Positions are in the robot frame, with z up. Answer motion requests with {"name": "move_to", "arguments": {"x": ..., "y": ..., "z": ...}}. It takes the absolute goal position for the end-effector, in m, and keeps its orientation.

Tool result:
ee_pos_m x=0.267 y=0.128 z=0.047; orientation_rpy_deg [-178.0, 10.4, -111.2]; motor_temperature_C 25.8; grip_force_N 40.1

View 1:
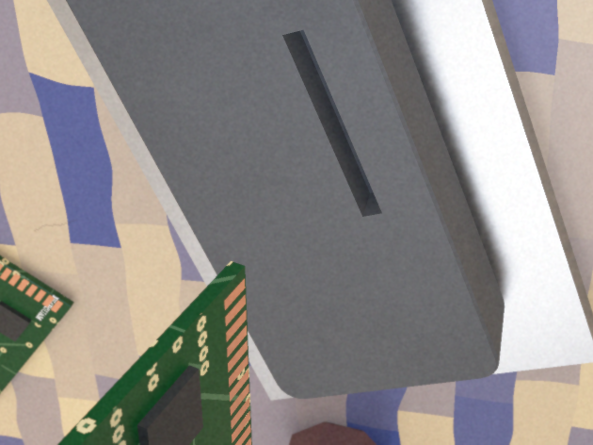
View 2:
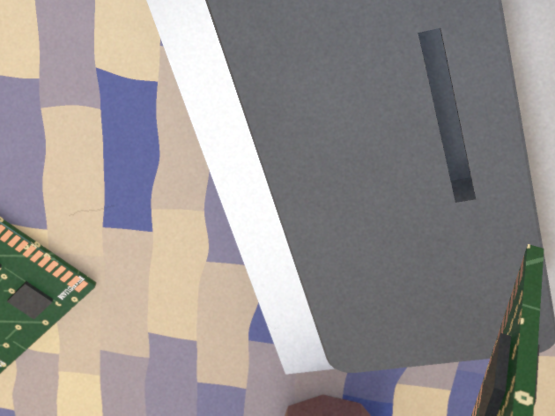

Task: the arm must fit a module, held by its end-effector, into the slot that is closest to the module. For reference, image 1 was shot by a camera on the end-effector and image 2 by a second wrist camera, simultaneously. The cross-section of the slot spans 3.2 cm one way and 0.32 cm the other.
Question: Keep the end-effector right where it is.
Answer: {"name": "move_to", "arguments": {"x": 0.267, "y": 0.128, "z": 0.047}}

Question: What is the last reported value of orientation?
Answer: [-178.0, 10.4, -111.2]
